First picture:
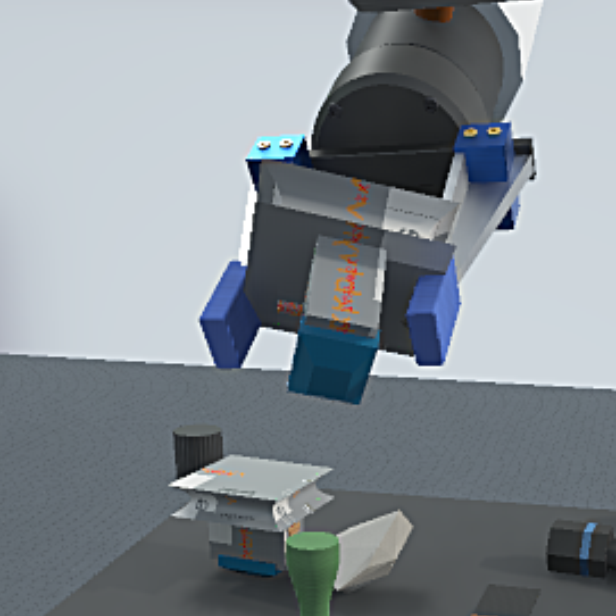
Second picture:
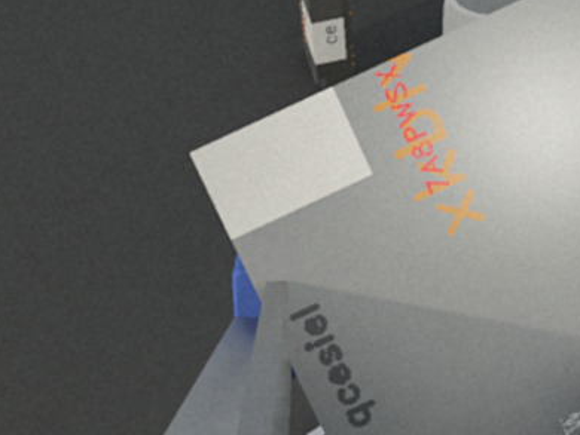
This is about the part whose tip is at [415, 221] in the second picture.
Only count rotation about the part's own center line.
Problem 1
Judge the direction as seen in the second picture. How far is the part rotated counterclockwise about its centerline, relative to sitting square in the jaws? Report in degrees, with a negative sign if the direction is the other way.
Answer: 24.9

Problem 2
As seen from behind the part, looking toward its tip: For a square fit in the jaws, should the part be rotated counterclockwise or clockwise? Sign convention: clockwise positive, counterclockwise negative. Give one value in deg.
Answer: 24.9

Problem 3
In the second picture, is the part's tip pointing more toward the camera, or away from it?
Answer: Away

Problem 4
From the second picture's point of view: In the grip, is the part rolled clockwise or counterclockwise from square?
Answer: Counterclockwise
